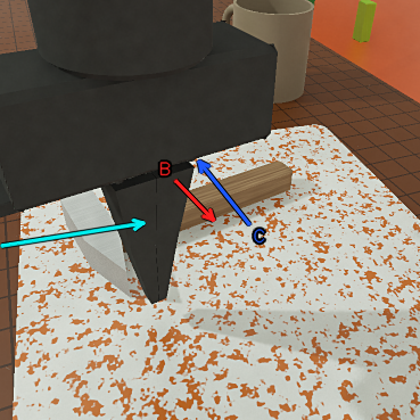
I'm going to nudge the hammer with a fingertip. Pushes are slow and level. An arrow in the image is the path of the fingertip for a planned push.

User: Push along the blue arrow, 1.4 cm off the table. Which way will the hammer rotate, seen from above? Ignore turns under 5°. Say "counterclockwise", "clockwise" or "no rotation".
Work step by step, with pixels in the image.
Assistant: The push goes from (249, 224) to (199, 161).
In the image, it goes mostly up.
The center of mass is at (109, 231).
The push's line passes right of the center of mass.
Pushing up, right of the center of mass, turns it counterclockwise.
Answer: counterclockwise
